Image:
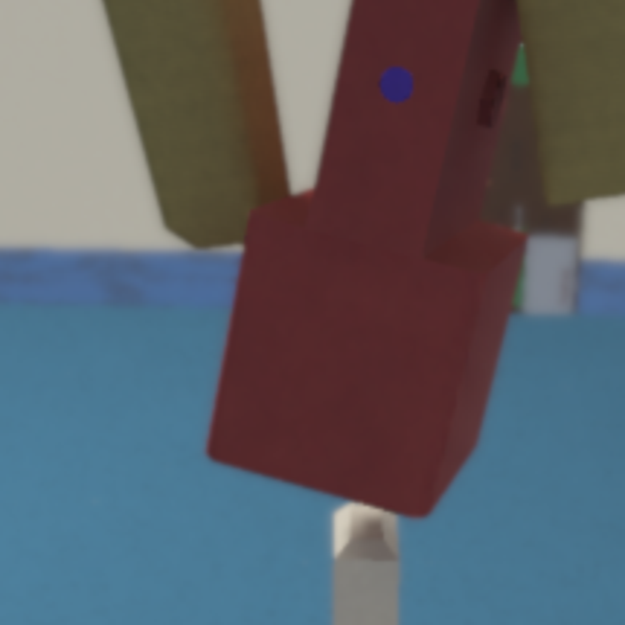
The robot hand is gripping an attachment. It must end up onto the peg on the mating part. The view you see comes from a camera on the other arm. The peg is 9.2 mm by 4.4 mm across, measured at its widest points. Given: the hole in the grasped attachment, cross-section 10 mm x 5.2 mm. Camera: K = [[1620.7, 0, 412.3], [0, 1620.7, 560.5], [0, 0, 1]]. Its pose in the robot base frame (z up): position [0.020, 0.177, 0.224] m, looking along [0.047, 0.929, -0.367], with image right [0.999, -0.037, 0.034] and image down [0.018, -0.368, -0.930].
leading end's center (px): (349, 452)
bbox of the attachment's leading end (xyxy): [198, 392, 479, 524]
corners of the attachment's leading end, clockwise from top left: (198, 459), (286, 392), (479, 445), (425, 524)
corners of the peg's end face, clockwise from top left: (350, 503), (381, 504), (383, 539), (350, 538)
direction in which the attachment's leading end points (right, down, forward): [-0.22, 0.91, 0.35]
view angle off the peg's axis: 70°
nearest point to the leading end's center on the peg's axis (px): (368, 433)
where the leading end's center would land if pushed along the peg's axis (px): (347, 542)
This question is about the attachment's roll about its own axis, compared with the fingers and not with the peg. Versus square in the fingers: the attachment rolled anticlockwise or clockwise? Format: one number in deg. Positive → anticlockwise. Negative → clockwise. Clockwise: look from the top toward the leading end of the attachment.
3
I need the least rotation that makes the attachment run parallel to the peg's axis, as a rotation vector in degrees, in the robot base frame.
[0, -11, 0]
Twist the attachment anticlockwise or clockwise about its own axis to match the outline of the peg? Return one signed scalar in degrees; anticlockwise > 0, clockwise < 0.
14
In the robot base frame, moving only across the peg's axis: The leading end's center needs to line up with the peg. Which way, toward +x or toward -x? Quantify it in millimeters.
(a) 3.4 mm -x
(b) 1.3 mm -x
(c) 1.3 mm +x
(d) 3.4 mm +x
c
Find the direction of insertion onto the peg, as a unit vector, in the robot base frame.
[0.00, 0.00, -1.00]
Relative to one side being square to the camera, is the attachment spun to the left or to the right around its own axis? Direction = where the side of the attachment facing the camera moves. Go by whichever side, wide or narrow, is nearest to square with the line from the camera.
left
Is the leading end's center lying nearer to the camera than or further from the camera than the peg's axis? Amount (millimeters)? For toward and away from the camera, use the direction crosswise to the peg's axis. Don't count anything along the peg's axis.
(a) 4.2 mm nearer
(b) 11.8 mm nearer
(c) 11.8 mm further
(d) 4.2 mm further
a
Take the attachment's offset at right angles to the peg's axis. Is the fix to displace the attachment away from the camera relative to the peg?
Yes
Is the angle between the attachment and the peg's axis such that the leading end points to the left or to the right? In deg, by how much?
left, 11°
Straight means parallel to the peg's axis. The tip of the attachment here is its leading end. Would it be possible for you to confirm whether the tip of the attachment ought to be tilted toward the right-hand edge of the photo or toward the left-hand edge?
It ought to be tilted toward the right-hand edge.
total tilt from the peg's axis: 11°
